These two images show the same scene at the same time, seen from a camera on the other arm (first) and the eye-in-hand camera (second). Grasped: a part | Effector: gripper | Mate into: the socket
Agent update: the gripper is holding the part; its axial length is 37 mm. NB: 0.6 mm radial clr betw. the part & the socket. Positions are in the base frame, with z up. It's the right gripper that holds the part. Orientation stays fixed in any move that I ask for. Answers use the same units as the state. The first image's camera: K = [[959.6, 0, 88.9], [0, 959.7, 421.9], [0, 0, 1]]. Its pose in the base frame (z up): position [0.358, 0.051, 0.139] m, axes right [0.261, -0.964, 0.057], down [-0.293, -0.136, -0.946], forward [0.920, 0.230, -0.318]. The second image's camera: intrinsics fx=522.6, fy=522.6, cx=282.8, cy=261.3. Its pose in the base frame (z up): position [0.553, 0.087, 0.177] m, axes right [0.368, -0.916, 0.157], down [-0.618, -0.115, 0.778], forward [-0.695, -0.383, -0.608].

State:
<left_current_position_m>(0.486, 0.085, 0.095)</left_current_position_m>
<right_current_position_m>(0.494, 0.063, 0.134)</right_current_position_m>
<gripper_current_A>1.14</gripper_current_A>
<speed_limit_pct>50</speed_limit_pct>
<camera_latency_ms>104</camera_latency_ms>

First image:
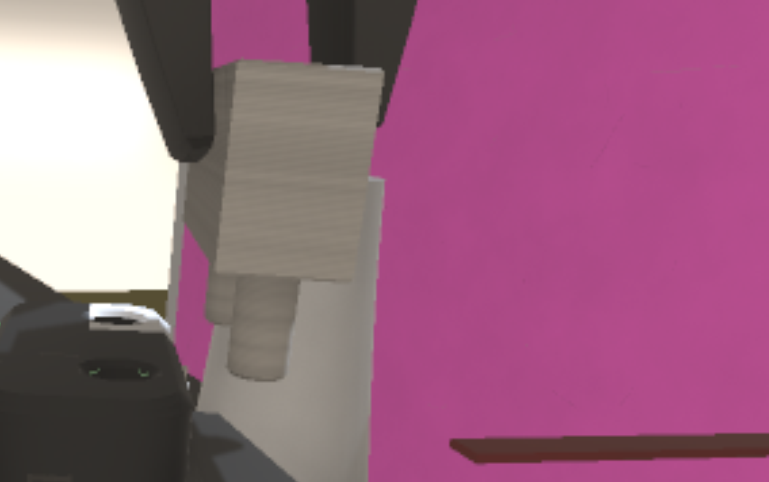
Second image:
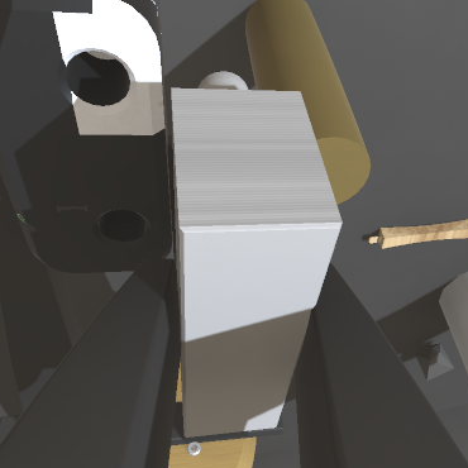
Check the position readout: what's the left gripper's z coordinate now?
0.095 m
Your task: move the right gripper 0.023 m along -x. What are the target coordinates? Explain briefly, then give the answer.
Now at (0.494, 0.063, 0.134)
Move by (-0.023, 0.000, 0.000)
x: 0.494 - 0.023 = 0.471
y: 0.063 + 0.000 = 0.063
z: 0.134 + 0.000 = 0.134
=> (0.471, 0.063, 0.134)
